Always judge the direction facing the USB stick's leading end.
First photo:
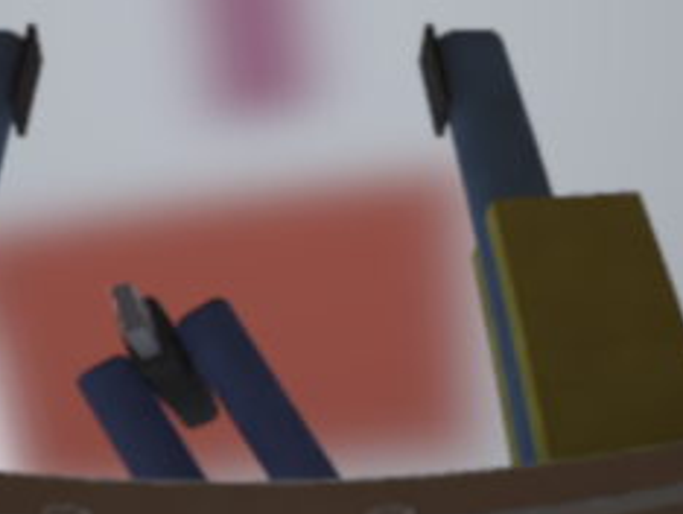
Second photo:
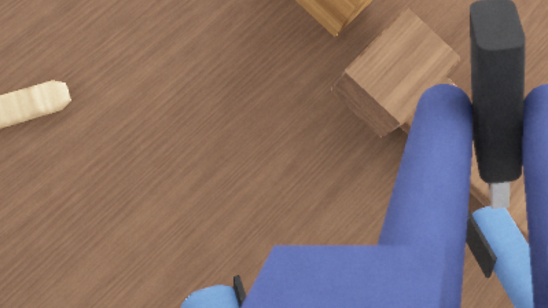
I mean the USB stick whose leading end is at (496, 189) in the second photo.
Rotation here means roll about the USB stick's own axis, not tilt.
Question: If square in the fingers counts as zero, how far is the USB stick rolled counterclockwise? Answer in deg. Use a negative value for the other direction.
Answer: -9
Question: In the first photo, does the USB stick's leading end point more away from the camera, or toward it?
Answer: toward
